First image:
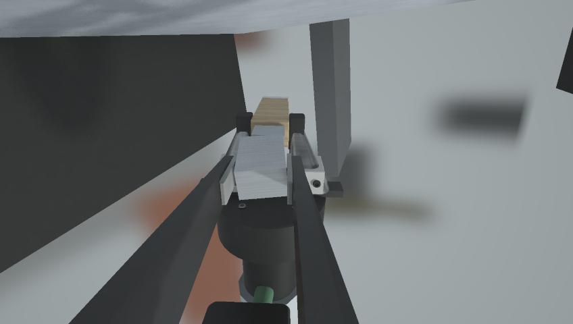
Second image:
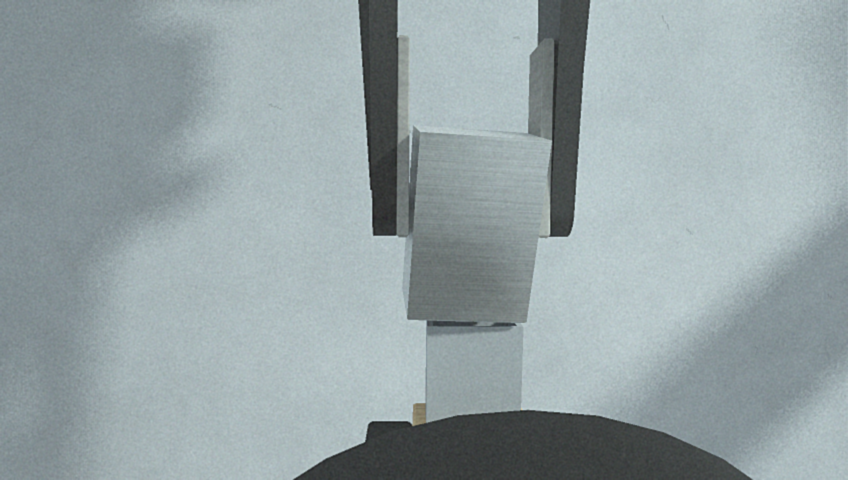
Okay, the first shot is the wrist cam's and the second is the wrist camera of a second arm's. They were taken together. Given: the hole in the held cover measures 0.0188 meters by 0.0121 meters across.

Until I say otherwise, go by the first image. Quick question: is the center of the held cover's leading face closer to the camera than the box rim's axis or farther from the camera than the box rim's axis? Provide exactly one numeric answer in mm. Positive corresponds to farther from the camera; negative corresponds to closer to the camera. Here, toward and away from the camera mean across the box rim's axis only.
+1.2
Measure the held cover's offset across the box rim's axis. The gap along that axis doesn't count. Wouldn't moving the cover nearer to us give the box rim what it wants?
Yes
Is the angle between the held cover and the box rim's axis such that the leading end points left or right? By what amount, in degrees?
Left, 5.5°
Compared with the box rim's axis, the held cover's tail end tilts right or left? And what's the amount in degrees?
Right, 5.5°
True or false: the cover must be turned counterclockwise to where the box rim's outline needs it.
False
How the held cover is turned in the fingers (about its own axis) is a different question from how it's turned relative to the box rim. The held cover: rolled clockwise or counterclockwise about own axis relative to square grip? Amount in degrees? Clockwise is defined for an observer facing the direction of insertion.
Counterclockwise, 3.2°
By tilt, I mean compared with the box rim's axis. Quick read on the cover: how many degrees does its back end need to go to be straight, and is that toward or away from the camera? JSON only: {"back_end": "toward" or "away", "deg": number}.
{"back_end": "toward", "deg": 8.6}
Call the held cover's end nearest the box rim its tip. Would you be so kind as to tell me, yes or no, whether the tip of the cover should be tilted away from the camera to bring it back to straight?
Yes
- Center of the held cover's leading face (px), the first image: (262, 147)
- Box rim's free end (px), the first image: (267, 144)
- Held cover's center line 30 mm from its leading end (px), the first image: (262, 181)
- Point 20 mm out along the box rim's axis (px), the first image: (265, 158)
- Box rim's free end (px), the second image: (472, 319)
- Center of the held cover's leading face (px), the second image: (460, 305)
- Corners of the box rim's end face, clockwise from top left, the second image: (426, 312), (512, 312), (523, 327), (427, 326)
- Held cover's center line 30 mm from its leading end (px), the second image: (476, 143)
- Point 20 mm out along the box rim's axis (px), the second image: (474, 213)
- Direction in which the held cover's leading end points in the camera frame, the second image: [-0.07, 0.96, 0.27]
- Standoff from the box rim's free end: 2.8 mm
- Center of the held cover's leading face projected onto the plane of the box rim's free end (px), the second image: (460, 320)
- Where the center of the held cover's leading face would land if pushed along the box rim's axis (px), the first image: (263, 146)
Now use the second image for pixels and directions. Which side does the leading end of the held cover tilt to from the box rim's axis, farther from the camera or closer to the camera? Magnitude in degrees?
Farther, 9.1°
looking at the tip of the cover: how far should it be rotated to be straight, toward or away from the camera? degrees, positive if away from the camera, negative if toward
-9.1°
